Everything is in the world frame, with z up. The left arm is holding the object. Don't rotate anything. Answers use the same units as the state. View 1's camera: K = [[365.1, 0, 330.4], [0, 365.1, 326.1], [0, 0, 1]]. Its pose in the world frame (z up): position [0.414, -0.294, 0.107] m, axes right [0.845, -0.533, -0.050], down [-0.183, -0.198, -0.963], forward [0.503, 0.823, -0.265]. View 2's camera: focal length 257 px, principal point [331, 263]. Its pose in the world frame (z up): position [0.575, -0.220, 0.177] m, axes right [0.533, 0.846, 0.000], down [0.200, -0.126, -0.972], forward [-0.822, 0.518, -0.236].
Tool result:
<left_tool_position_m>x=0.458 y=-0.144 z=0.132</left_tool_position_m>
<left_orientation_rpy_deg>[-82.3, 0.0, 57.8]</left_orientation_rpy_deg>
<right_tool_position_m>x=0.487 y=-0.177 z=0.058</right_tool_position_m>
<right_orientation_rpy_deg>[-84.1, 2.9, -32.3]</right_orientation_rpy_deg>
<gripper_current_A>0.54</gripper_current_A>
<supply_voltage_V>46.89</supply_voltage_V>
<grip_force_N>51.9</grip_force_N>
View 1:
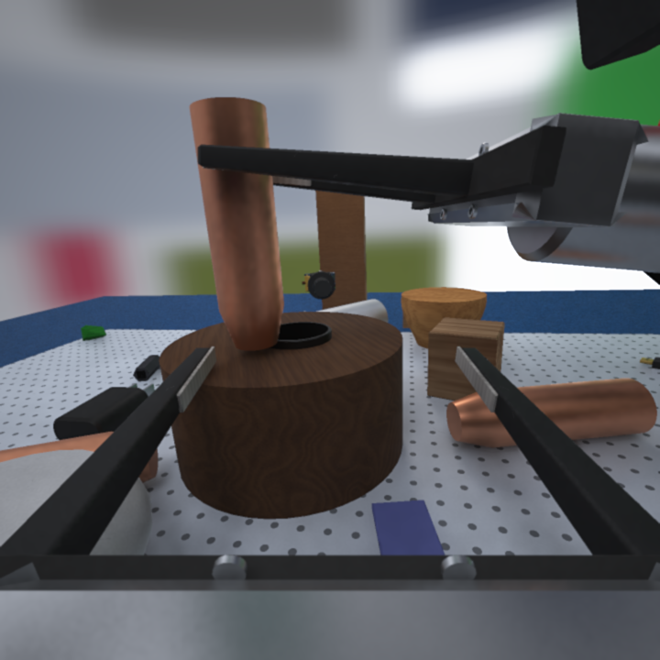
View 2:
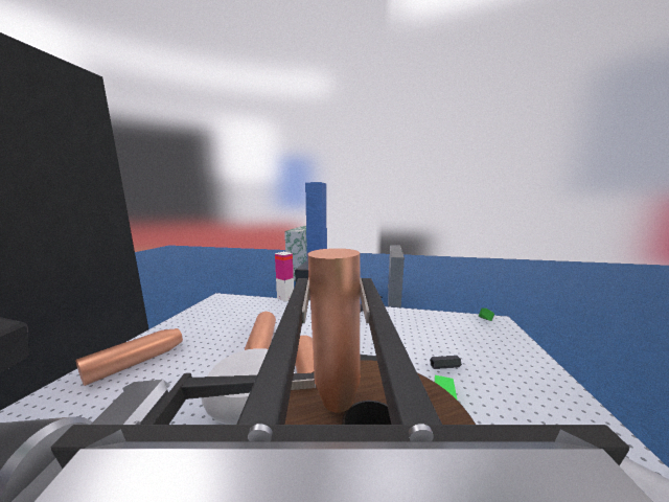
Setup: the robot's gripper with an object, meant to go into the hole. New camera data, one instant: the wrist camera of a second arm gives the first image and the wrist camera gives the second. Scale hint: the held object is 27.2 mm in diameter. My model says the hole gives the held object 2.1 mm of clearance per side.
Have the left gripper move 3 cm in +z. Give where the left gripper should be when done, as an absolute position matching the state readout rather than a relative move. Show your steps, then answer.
Now at x=0.458 y=-0.144 z=0.132
Move by x=0.000 y=0.000 z=0.030
x: 0.458 + 0.000 = 0.458
y: -0.144 + 0.000 = -0.144
z: 0.132 + 0.030 = 0.162
=> x=0.458 y=-0.144 z=0.162

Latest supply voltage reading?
46.89 V
